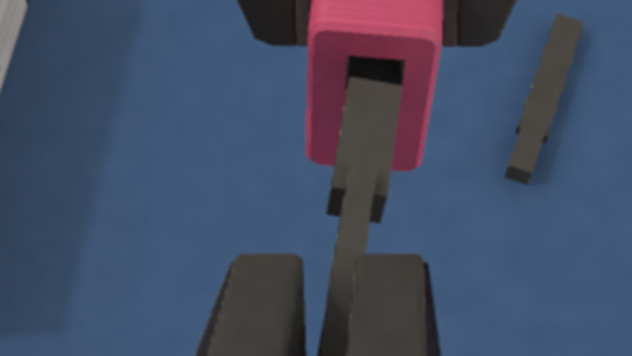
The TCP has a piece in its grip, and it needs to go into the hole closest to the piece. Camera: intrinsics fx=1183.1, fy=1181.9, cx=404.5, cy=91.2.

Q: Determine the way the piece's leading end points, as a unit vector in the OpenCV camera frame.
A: [0.10, -0.80, 0.59]
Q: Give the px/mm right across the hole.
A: 6.3
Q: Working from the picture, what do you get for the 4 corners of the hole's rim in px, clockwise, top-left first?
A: [349, 56], [403, 61], [399, 92], [347, 88]
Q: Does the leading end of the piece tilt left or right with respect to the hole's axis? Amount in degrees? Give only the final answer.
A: Right, 4°
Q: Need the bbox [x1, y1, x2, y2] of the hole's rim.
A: [347, 56, 403, 92]
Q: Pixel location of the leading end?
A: [372, 95]
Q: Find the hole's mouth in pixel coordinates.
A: [374, 75]
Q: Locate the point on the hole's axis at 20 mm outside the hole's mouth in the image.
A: [366, 183]
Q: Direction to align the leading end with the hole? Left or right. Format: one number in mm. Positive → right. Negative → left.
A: 0.1
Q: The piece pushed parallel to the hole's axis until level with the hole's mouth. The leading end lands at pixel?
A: [374, 74]
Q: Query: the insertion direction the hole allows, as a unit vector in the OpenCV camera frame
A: [0.04, -0.81, 0.59]
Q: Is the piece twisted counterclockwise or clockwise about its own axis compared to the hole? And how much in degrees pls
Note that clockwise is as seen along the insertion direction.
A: Clockwise, 4°
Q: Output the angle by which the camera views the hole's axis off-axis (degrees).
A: 53°
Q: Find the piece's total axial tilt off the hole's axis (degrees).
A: 4°
